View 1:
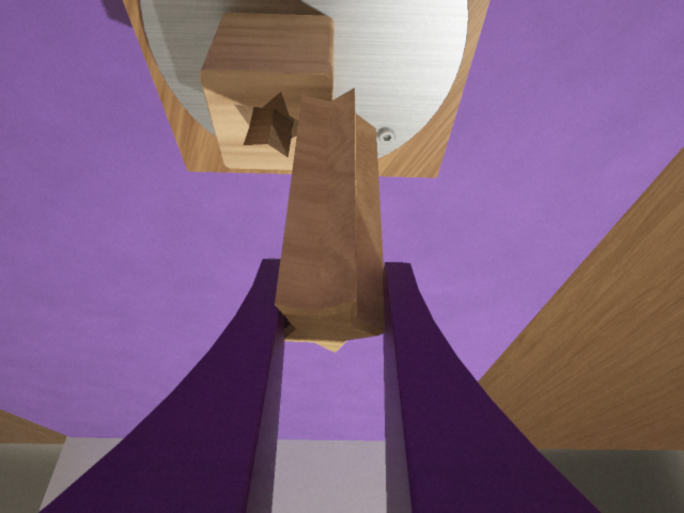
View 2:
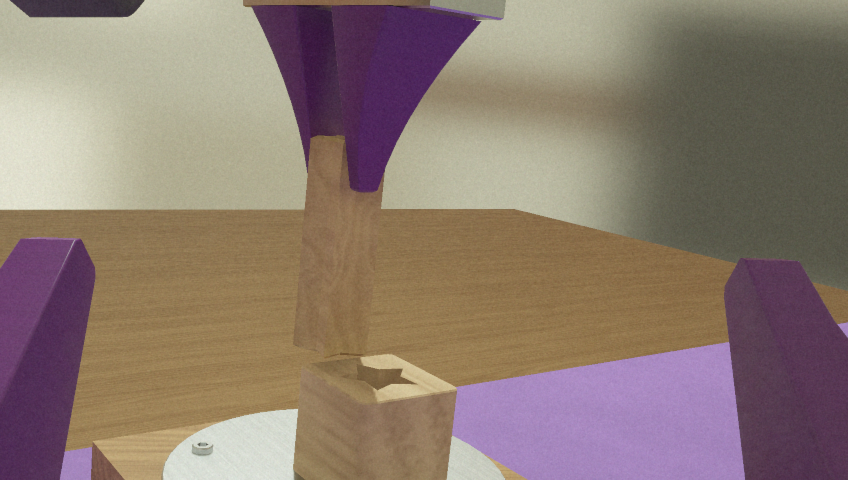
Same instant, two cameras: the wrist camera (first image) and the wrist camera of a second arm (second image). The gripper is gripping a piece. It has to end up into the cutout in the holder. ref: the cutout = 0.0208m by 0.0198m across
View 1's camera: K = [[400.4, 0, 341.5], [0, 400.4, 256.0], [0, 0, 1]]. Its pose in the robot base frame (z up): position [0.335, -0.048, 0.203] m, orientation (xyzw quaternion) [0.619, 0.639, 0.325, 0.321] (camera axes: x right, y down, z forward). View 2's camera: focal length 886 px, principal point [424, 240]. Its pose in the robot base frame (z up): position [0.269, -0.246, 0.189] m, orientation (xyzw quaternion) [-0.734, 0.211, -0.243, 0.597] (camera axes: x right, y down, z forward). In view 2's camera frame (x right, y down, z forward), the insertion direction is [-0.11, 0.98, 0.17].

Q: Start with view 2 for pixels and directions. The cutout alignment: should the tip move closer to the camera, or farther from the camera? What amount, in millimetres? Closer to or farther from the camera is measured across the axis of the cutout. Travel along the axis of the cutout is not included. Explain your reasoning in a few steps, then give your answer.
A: View 2: tip at [331, 349], cutout at [378, 376]
View 1: tip at [334, 120], cutout at [272, 126]
Let g be the gap along the axis, d the offset away from view 2's camera, and s the offset to the right in view 2
s ≈ -13.3 mm
In view 2 it looks 6.2 mm out along the axis: 0.95 g + 0.32 d + 0.01 s = 6.2
In view 1 it looks 14.8 mm across the axis (right is positive): 0.94 d - 0.34 s = 14.8
Solving: g = 3.0 mm, d = 10.9 mm
Answer: 10.9 mm closer
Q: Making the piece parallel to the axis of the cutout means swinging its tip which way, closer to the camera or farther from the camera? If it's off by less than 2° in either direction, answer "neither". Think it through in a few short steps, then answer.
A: If it were straight, the piece would be seen about 73° from end-on
It's seen about 72° from end-on
Its rear end leans 73 - 72 = 1° closer to the camera, so its tip points farther from the camera
Answer: neither
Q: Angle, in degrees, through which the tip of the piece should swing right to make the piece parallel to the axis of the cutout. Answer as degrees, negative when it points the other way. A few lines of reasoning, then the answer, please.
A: Tip at [331, 349]
30 mm back along its center line: [341, 242]
If it were straight, that would be at [341, 241]
The difference has a component of 0.3 px right
At about 3.74 px/mm, that's 0.3 / 3.74 = 0.1 mm
Its rear end leans asin(0.1 / 30) = 0° that way
Answer: 0
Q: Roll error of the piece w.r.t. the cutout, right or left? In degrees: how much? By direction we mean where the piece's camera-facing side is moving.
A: 7° left
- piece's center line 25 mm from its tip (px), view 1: [331, 191]
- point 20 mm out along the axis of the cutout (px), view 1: [262, 179]
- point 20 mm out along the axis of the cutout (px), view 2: [386, 303]
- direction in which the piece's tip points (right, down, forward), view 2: [-0.11, 0.98, 0.18]
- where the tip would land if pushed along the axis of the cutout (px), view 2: [330, 359]
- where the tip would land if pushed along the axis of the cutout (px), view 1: [334, 113]
